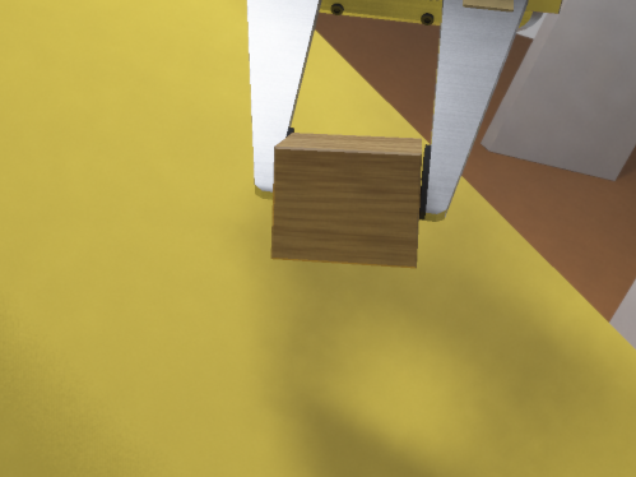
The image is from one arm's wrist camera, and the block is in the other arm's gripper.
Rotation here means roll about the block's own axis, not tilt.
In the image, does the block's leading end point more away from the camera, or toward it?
toward
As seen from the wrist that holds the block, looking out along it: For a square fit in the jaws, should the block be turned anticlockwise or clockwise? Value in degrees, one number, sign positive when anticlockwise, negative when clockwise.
5
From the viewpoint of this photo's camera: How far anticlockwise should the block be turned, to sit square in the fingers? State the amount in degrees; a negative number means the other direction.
-5
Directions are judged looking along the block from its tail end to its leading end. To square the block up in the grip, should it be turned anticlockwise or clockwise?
anticlockwise
